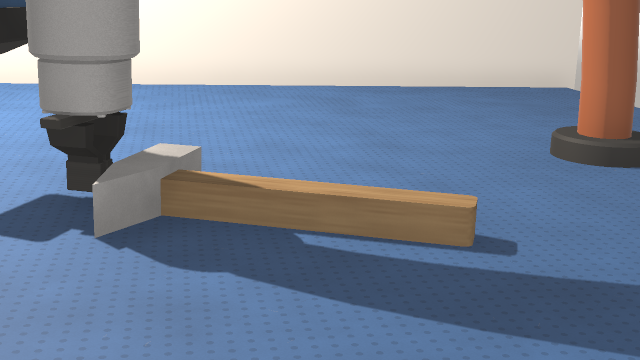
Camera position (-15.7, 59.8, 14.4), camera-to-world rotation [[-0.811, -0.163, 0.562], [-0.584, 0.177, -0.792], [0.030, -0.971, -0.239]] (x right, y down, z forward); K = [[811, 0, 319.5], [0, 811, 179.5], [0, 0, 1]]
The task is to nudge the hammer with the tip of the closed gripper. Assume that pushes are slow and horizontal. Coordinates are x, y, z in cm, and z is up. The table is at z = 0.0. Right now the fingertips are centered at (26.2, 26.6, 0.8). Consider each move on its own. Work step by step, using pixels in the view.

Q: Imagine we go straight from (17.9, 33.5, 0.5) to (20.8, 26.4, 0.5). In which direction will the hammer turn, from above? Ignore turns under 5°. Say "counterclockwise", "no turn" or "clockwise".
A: Center of mass: (165, 184)
Path: (88, 243) to (151, 206)
Looking along the push, its line passes 0.1 cm left of the center of mass.
The fingertip meets that side 74° from head-on, so it slides along it, and the force ends up left of the center of mass.
That turns it clockwise.
Answer: clockwise

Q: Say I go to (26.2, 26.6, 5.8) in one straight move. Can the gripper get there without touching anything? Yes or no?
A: Path of the gripper's tip: (90, 188) to (87, 112)
Height above the table: 0.8 cm to 5.8 cm
Nothing is in the way.
Answer: Yes
